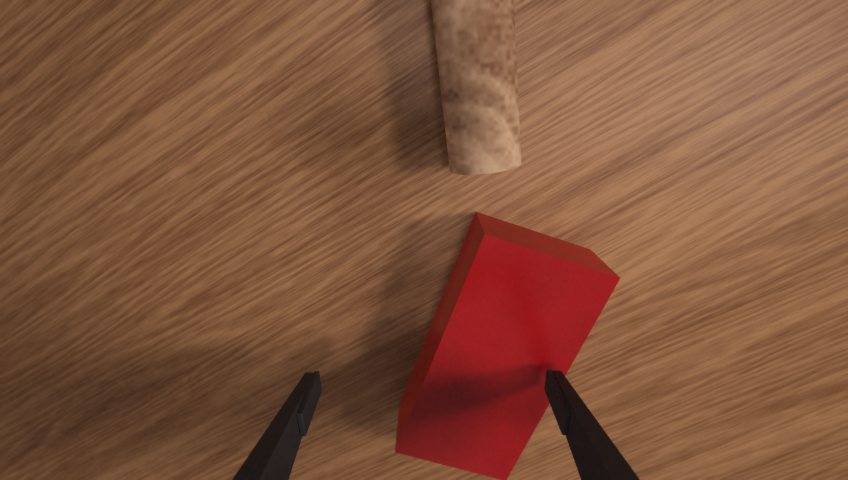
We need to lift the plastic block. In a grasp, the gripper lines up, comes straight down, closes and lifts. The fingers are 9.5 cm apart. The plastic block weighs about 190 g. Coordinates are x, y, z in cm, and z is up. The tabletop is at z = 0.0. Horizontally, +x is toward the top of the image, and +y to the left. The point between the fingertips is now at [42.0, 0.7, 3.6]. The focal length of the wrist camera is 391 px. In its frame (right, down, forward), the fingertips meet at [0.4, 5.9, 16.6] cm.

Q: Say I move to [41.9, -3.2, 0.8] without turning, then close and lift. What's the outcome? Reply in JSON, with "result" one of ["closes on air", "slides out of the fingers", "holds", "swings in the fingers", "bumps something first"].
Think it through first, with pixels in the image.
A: Open fingertips: [413, 342] and [607, 341]
Their height above the table: 0.8 cm
Way in: clear.
The fingers overlap it by 2.3 cm from their tips.
Width at the pads: 6.3 cm
Once gripped, the pads press on it about 15° from head-on.
Weight: about 190 g
Center of mass: [491, 351], 0.1 cm horizontally from the middle of where it's gripped
The pads can hold that.
Answer: {"result": "holds"}

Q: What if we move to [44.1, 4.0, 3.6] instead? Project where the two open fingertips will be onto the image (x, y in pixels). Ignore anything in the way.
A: [234, 338] and [467, 336]

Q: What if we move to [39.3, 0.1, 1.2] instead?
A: [350, 391] and [538, 389]
